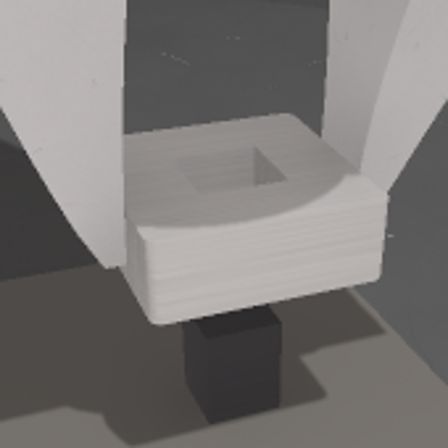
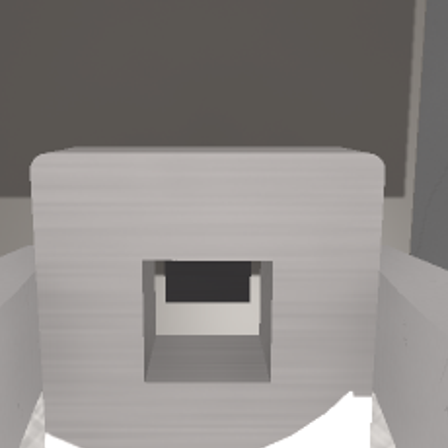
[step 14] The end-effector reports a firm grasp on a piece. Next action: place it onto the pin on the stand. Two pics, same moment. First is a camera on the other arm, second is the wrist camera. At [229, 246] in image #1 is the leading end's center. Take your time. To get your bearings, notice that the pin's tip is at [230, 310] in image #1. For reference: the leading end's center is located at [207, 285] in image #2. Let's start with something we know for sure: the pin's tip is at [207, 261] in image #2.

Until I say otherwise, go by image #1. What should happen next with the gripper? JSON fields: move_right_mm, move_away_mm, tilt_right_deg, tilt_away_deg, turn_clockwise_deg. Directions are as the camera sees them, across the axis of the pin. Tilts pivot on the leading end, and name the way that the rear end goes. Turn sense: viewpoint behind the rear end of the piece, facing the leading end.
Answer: {"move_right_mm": 0.0, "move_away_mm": 0.1, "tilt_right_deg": 0, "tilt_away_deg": 0, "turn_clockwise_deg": 0}
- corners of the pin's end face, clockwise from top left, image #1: [180, 299], [252, 284], [282, 322], [206, 339]
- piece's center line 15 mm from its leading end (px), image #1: [228, 181]
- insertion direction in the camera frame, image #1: [-0.01, 0.78, 0.62]
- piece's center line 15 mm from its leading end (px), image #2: [207, 315]
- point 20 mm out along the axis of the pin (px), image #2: [207, 291]
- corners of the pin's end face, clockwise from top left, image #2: [164, 219], [251, 219], [250, 303], [165, 303]
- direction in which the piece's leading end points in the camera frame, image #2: [0.00, -0.17, 0.98]
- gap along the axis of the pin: 16.5 mm
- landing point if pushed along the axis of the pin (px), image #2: [207, 262]
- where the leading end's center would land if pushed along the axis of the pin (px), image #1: [230, 311]
